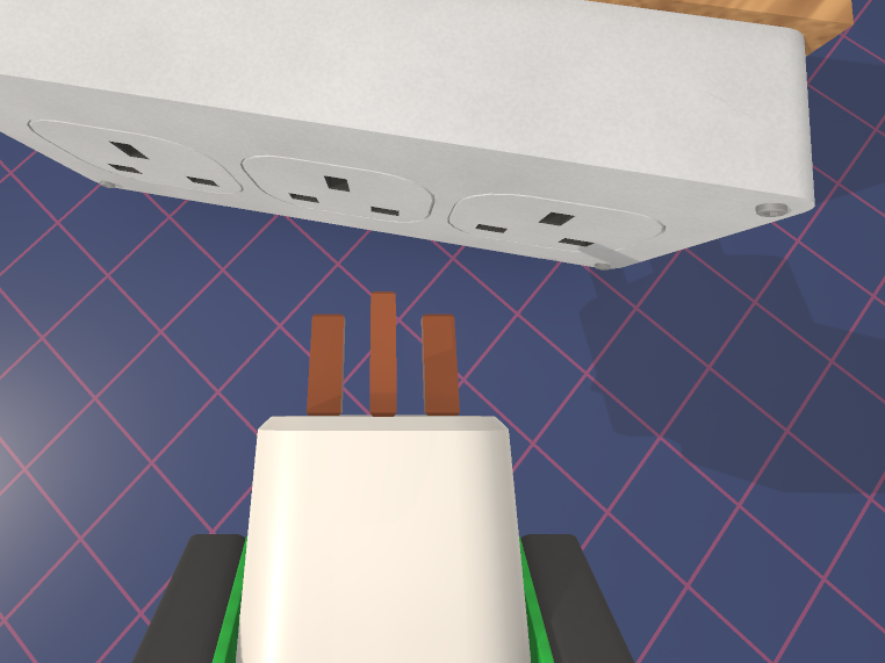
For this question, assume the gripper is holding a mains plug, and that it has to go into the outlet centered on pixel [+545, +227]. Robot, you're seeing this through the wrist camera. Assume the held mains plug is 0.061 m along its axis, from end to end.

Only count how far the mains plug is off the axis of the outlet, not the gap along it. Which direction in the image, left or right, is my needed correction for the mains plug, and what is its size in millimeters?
Right, 30.9 mm
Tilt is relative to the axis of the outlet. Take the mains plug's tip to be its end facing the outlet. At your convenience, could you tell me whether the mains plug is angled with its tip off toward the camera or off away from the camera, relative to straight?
Away
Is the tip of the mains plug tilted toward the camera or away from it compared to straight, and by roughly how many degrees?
Away from the camera, 7°
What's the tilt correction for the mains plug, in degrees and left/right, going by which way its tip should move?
11° right
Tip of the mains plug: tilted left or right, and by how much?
Left by 11°
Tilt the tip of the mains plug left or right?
Right
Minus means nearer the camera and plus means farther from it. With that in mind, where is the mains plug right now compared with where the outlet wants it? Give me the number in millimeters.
-27.0 mm
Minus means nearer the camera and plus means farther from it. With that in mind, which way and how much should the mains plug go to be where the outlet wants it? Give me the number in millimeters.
+27.0 mm
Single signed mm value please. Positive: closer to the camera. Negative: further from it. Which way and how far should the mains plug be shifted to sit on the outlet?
-27.0
